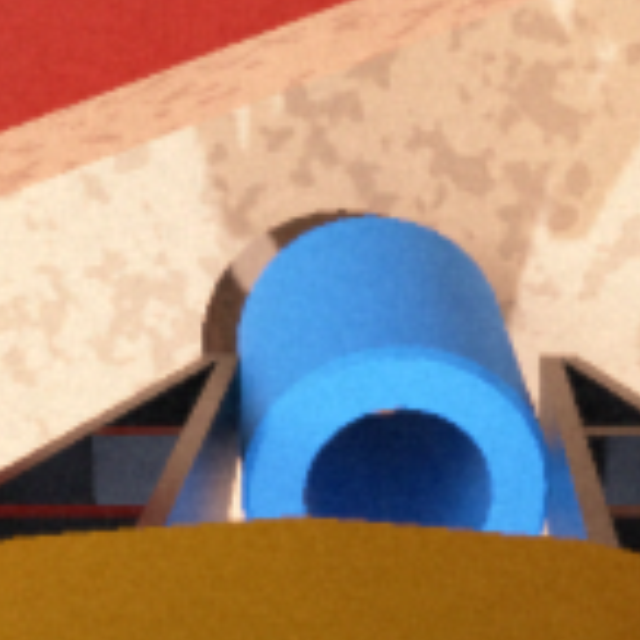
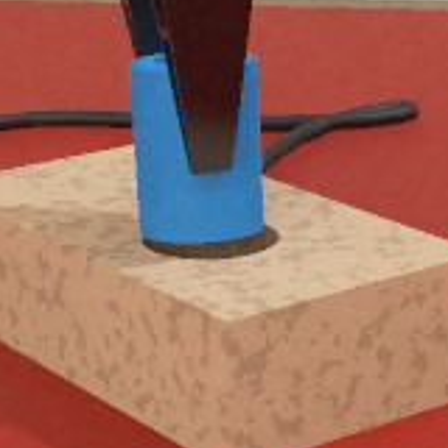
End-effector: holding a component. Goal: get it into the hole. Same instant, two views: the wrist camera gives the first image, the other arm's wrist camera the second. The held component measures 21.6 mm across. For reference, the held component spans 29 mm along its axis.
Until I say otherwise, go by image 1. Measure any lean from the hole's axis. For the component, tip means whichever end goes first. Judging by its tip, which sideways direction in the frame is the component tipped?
Left
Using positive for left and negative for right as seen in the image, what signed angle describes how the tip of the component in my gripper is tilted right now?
5°
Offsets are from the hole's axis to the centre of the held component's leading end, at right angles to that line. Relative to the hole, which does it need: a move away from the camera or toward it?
away
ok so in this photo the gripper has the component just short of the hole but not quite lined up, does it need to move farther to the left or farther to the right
farther to the left
